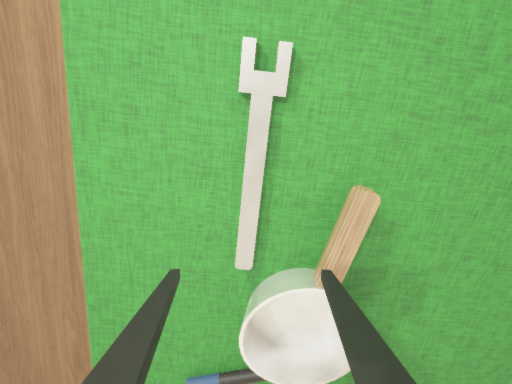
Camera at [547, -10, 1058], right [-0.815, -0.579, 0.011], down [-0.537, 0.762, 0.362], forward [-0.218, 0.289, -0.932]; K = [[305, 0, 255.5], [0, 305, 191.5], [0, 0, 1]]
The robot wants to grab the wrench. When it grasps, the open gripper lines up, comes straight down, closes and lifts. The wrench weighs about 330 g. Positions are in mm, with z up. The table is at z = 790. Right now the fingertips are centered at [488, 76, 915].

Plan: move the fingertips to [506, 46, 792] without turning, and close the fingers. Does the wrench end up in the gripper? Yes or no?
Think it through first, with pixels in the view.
Open fingertips: [209, 156] and [298, 157]
Their height above the table: 2 mm
Way in: clear.
The fingers overlap it by 8 mm from their tips.
Width at the pads: 17 mm
Once gripped, the pads press on it about 5° from head-on.
Weight: about 330 g
Center of mass: [255, 158], 1 mm horizontally from the middle of where it's gripped
The pads can hold that.
Answer: Yes
